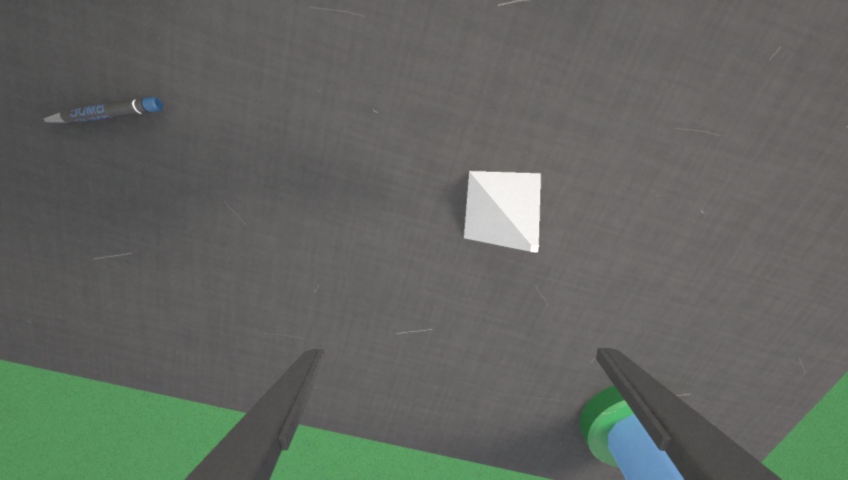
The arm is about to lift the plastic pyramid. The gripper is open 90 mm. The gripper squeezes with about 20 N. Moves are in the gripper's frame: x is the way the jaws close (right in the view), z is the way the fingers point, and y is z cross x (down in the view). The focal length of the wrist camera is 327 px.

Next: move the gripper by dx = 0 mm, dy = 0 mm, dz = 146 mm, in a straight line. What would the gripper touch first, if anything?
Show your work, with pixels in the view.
Path of the gripper's tip: (460, 353) to (442, 221)
Height above the table: 147 mm to 1 mm
After 88 mm, a finger hits the plastic pyramid at (526, 247).
Answer: The plastic pyramid

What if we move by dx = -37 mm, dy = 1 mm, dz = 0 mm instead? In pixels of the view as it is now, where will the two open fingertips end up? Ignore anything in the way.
(217, 356) and (484, 355)

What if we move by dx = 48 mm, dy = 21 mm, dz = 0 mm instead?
(467, 401) and (723, 401)

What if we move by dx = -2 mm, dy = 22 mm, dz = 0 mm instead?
(328, 403) and (580, 403)

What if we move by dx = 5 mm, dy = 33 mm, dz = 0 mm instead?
(349, 426) and (594, 426)

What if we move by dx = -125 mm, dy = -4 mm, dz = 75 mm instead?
(138, 256) and (301, 254)

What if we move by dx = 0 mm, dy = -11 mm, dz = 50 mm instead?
(354, 261) and (548, 259)

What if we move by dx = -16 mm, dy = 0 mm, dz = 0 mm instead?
(278, 353) and (548, 352)
